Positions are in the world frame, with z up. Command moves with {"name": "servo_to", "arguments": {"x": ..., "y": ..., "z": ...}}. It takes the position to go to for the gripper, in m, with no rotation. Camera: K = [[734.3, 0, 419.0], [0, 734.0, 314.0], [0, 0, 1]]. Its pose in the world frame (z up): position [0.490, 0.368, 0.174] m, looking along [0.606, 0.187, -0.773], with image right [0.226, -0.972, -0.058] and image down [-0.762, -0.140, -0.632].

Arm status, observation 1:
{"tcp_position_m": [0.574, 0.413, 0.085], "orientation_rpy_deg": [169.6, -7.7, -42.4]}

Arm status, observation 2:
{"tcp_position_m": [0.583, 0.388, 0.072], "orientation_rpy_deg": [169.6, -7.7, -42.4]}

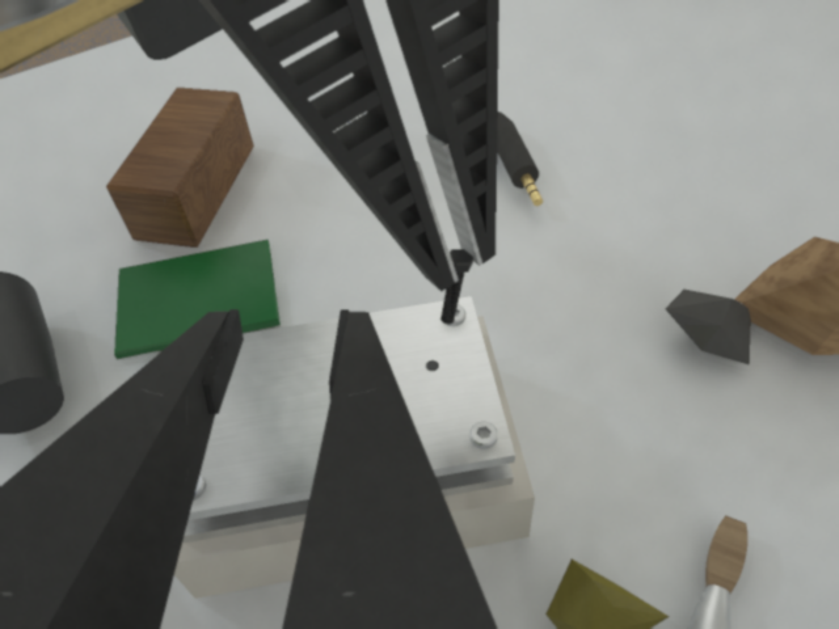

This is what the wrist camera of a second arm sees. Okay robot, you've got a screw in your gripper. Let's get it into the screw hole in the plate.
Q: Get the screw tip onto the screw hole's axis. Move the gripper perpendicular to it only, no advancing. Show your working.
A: Now at [0.583, 0.388, 0.072]
Move by [0.004, 0.005, 0.000]
x: 0.583 + 0.004 = 0.587
y: 0.388 + 0.005 = 0.393
z: 0.072 + 0.000 = 0.072
Answer: {"name": "servo_to", "arguments": {"x": 0.587, "y": 0.393, "z": 0.072}}
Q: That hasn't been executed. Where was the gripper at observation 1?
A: [0.574, 0.413, 0.085]
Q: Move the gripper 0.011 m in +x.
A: {"name": "servo_to", "arguments": {"x": 0.594, "y": 0.388, "z": 0.072}}
